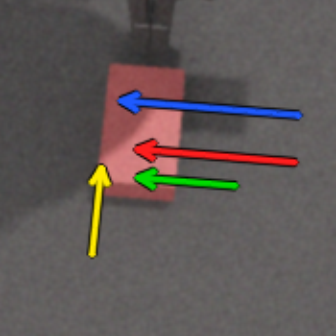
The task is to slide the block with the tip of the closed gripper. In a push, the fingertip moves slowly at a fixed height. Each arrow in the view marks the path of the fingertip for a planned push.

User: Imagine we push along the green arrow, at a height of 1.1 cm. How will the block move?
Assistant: It slides, and turns clockwise by about 35° (seen from above).

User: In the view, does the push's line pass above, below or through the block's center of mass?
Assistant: Below it

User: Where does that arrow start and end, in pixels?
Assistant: From (235, 185) to (138, 177)
